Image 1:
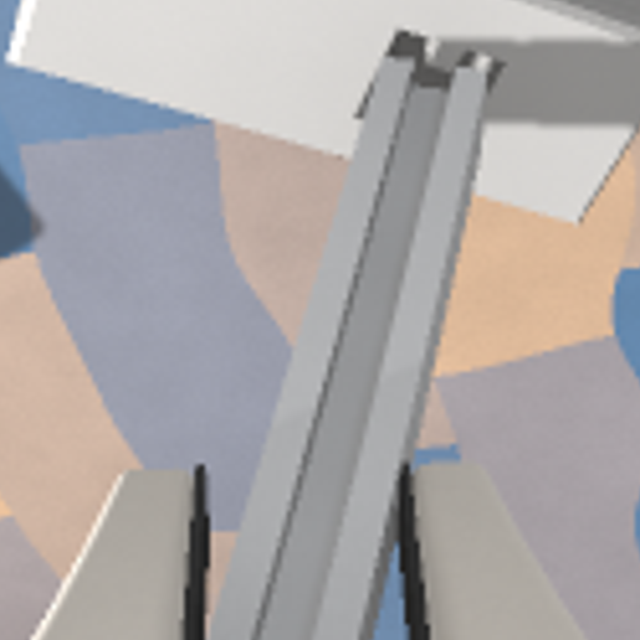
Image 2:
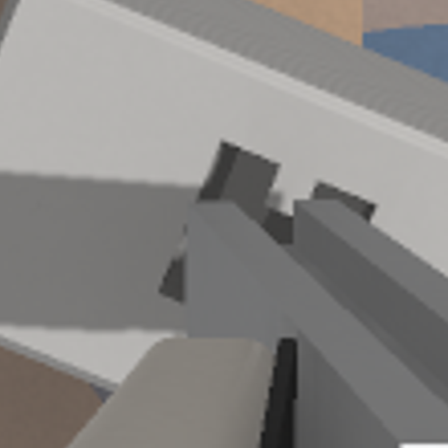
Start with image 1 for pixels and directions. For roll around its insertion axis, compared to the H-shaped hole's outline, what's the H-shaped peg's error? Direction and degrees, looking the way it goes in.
Counterclockwise 21°

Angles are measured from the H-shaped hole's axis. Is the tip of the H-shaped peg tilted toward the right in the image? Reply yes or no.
yes

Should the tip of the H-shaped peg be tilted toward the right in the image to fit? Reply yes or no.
no

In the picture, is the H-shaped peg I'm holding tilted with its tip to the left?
No

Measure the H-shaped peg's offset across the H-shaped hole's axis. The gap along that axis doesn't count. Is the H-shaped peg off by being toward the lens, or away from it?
Toward the lens, 1.2 mm.

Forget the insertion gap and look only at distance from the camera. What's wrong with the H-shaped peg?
Too close to the camera.

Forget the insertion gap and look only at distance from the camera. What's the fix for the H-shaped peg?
Move it away from the camera.
